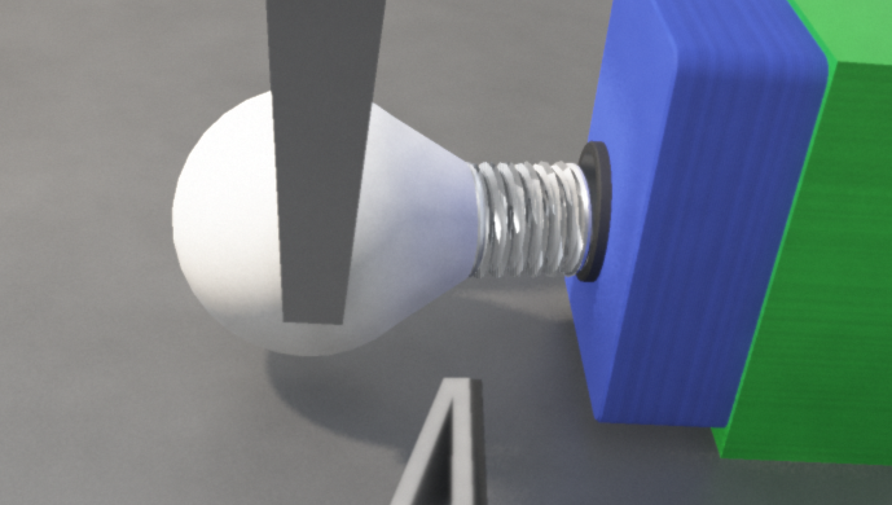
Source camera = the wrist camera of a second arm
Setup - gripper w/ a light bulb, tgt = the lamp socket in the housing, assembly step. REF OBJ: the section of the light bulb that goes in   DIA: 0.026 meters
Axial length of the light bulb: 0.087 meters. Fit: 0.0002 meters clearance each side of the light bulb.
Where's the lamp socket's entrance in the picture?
(583, 211)

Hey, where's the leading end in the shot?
(573, 219)

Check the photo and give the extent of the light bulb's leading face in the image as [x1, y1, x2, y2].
[555, 166, 593, 271]

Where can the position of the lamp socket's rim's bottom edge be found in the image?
(580, 270)

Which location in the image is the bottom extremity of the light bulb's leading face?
(573, 271)

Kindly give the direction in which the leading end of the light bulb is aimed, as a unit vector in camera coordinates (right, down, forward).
[0.96, -0.02, 0.26]

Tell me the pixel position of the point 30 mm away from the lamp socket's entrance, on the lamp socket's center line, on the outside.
(450, 203)

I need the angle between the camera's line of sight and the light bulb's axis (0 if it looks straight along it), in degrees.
69.3

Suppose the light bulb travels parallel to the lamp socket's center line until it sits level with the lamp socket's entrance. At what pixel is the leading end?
(584, 219)

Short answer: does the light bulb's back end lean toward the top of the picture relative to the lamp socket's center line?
No

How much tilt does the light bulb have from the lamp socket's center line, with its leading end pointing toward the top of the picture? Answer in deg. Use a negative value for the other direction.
3.8

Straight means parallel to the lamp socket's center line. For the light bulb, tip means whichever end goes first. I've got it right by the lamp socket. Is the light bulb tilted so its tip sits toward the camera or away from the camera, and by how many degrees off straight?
Tip away from the camera, 10.0°
